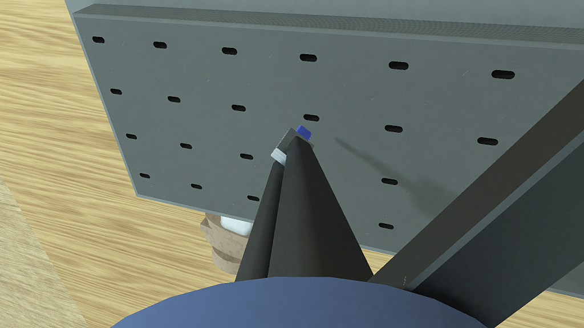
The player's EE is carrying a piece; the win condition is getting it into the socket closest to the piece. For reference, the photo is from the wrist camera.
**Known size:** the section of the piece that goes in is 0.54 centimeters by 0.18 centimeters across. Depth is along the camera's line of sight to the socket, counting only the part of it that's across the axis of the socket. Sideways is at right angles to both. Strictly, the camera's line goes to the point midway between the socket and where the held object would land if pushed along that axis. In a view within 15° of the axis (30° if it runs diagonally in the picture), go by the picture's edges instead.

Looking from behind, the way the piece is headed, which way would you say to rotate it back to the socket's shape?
Counterclockwise.
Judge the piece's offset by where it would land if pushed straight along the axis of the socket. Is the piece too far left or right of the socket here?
right
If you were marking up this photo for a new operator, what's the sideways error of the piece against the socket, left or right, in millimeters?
Right, 0.7 mm
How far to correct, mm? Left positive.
0.7 mm
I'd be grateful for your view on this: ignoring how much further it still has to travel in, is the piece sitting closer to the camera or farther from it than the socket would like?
closer
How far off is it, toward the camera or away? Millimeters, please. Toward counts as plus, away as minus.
+1.1 mm
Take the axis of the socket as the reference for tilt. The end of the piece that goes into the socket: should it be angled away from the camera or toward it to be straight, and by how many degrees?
Toward the camera, 20°
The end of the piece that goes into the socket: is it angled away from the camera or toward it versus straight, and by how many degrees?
Away from the camera, 20°
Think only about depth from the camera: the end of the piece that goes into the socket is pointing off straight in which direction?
Away from the camera
